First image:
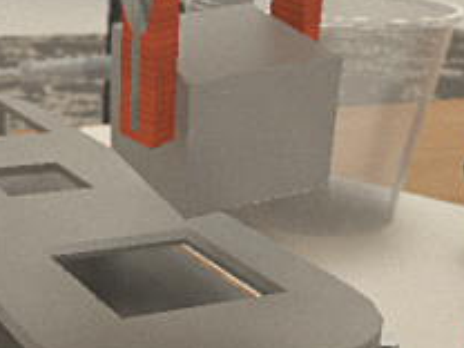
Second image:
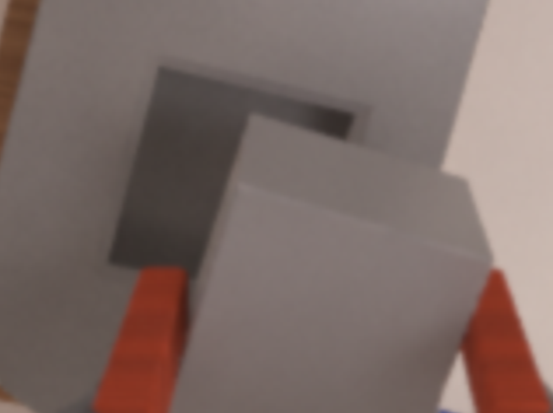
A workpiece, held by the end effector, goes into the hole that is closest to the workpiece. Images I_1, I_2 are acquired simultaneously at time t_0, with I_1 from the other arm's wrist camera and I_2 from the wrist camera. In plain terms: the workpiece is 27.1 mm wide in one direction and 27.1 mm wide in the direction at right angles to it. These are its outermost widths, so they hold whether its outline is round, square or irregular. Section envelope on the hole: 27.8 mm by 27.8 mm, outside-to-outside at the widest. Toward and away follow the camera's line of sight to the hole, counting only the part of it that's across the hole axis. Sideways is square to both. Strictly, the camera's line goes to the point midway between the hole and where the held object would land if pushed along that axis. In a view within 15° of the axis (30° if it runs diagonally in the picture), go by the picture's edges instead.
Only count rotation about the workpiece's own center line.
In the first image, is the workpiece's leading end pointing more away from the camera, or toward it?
Away
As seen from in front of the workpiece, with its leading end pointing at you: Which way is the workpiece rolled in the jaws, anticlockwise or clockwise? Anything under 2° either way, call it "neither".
Anticlockwise
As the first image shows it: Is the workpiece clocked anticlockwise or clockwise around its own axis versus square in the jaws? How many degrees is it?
18° clockwise
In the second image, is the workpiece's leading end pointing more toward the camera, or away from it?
Away
